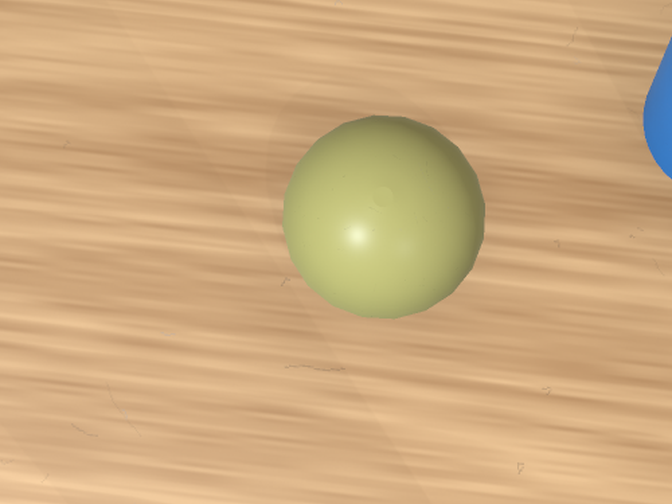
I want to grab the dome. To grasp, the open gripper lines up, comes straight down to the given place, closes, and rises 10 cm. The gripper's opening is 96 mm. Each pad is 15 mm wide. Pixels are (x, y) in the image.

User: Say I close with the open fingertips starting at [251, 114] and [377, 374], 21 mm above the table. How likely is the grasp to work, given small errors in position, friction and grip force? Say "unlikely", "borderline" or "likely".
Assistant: unlikely
